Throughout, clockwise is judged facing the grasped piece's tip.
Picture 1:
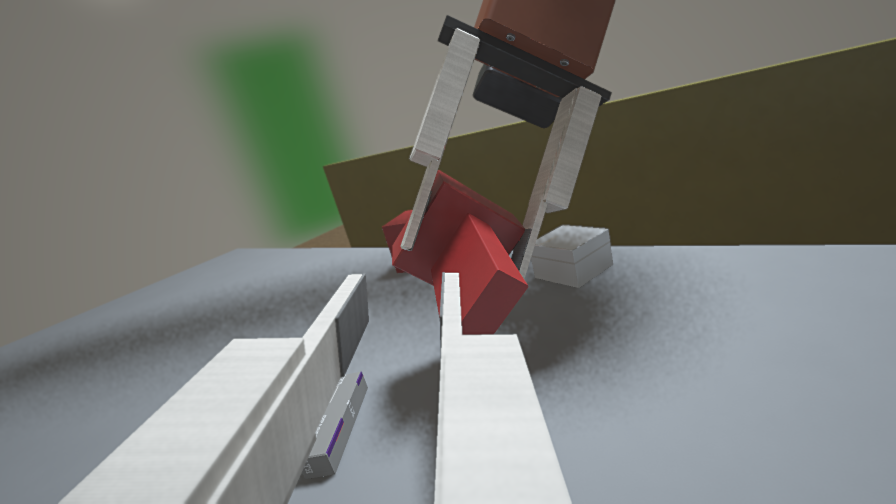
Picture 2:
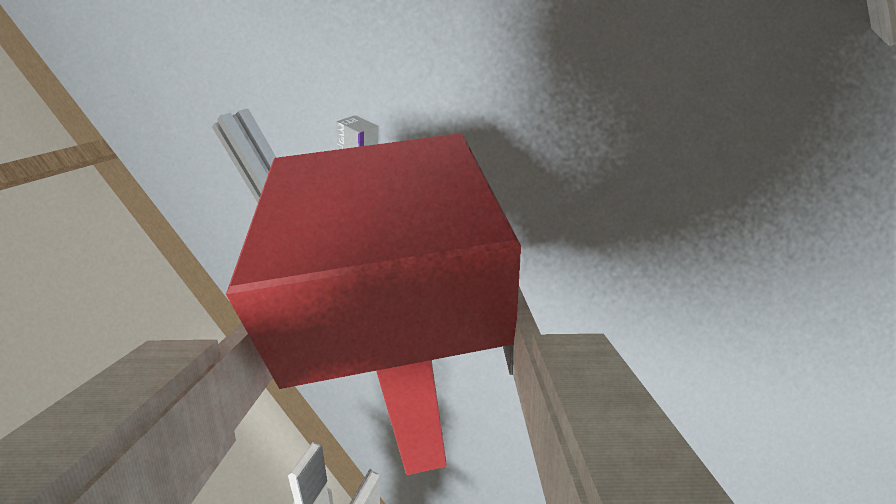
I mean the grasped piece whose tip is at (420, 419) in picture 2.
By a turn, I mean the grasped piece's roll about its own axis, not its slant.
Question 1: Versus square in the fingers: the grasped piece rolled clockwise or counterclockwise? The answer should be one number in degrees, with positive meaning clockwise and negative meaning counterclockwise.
10
